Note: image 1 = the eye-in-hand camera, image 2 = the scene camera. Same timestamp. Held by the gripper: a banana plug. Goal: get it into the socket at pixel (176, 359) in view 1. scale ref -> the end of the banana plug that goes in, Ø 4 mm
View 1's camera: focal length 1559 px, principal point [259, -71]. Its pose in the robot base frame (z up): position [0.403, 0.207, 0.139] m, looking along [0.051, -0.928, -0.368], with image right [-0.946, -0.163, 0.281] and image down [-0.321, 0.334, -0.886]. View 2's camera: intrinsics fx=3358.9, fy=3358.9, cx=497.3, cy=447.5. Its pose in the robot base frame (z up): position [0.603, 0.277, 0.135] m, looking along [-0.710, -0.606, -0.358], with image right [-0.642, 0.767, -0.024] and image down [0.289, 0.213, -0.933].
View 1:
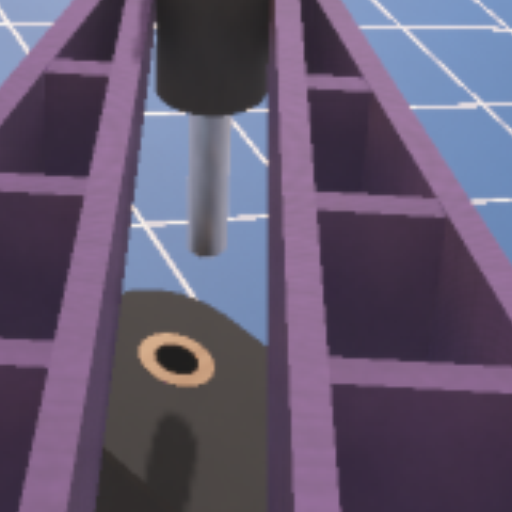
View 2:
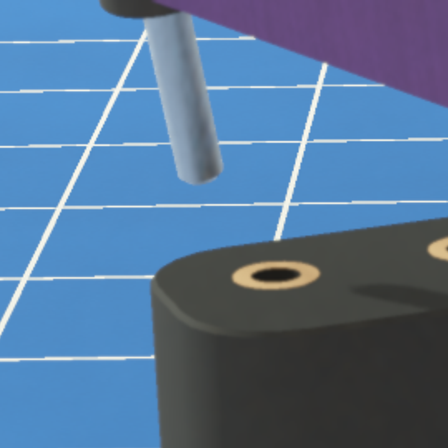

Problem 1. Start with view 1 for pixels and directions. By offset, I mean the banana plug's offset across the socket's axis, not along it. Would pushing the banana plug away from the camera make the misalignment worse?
Yes

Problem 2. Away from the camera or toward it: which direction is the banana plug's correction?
Toward the camera.

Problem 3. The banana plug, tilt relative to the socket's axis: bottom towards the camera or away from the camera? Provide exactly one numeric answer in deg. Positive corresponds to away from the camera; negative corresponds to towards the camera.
2.5

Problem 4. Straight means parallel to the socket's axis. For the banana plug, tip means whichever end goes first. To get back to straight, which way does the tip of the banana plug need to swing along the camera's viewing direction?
Toward the camera

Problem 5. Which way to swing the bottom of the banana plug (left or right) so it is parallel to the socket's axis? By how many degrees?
Left, 13.9°

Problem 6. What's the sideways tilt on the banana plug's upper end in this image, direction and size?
Left, 13.9°

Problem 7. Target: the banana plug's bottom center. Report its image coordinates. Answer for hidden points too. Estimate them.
[206, 249]

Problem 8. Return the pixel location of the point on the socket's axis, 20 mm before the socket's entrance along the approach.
[234, 186]

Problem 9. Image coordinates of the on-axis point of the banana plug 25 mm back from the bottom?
[213, 21]

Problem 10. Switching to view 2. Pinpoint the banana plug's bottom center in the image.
[202, 176]

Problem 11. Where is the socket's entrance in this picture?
[276, 275]

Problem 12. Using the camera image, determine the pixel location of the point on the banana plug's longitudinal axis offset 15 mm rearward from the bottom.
[168, 21]

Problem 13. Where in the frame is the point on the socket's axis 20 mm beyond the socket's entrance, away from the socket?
[264, 49]

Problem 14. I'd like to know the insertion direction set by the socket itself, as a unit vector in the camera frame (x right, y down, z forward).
[0.02, 0.93, 0.36]

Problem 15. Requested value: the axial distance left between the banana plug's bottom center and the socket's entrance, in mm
7.7 mm

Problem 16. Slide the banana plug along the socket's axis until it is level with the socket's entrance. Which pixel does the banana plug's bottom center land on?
[207, 261]

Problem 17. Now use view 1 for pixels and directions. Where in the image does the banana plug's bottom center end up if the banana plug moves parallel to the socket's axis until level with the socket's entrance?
[185, 312]
